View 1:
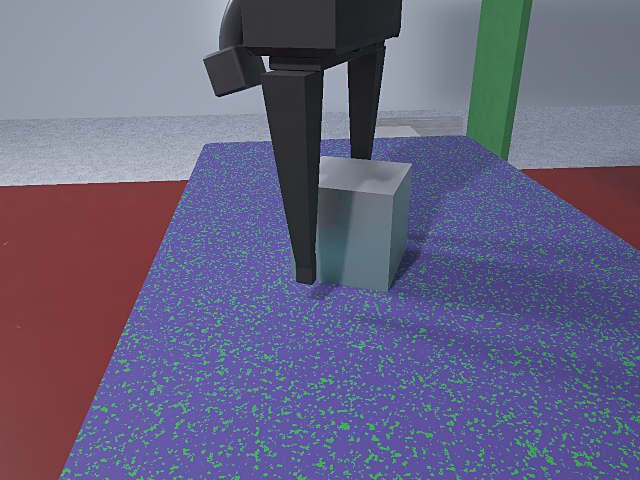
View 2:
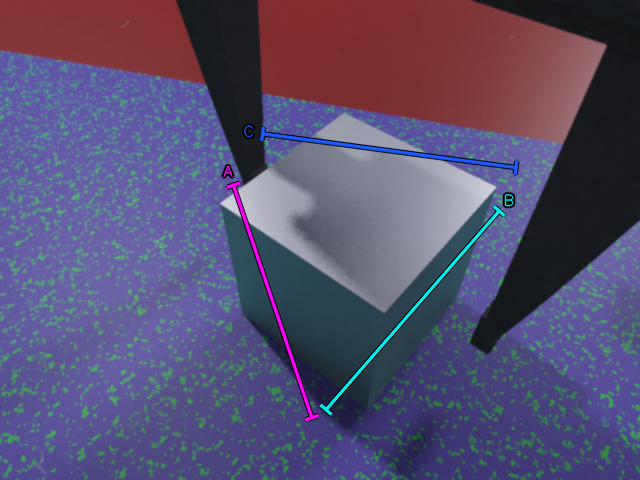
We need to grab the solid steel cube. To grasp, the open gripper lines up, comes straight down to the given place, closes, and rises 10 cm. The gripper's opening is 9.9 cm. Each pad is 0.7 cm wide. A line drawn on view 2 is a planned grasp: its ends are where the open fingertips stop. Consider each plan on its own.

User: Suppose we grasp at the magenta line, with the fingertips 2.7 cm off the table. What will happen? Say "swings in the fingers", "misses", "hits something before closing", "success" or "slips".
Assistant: slips

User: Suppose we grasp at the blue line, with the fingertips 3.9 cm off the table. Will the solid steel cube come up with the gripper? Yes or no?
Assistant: No

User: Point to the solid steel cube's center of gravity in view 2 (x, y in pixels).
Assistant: (355, 257)
